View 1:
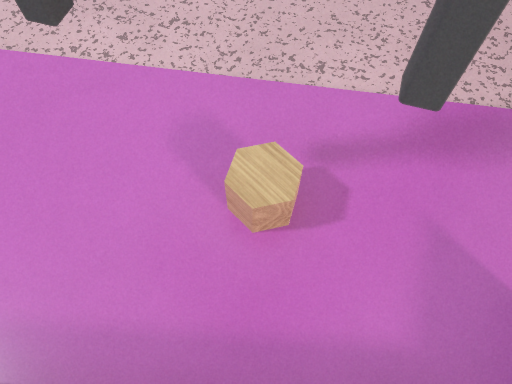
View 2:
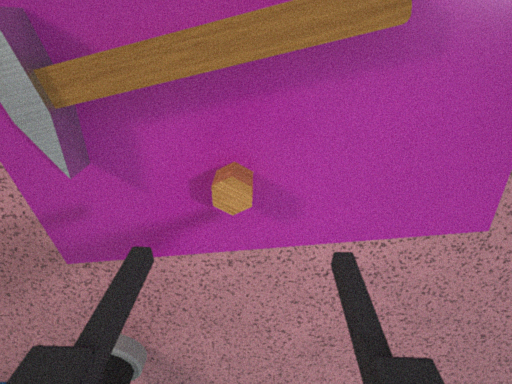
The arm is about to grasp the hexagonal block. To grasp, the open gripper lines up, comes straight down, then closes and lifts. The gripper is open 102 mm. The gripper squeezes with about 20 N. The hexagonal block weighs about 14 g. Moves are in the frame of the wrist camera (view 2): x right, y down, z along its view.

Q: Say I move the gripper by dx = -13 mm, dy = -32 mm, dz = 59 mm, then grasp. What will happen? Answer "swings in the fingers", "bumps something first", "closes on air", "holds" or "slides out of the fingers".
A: closes on air

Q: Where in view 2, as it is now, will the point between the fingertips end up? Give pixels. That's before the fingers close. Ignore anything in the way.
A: (229, 197)

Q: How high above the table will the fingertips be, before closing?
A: 29 mm
